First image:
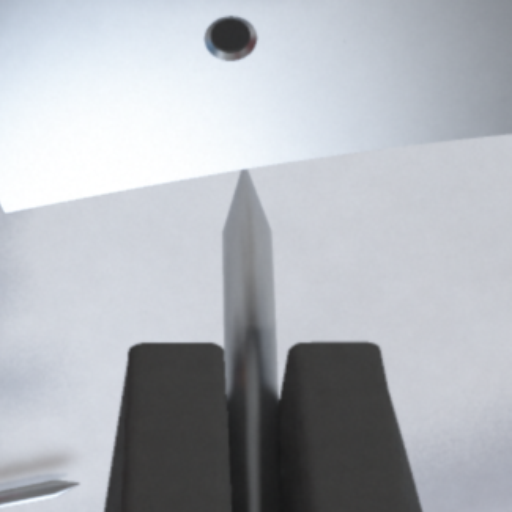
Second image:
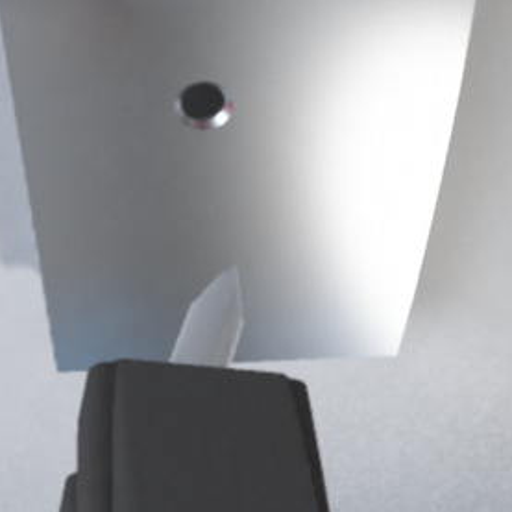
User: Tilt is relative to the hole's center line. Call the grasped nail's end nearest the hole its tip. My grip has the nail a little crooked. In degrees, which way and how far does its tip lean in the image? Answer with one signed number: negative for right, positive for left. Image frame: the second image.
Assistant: -17.5°

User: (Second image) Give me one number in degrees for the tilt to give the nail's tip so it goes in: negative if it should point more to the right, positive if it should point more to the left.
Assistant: +17.5°

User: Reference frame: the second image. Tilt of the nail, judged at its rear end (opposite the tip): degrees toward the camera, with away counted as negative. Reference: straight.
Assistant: 7.5°

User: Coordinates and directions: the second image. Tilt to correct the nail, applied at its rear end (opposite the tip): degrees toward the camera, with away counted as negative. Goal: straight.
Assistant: -7.5°
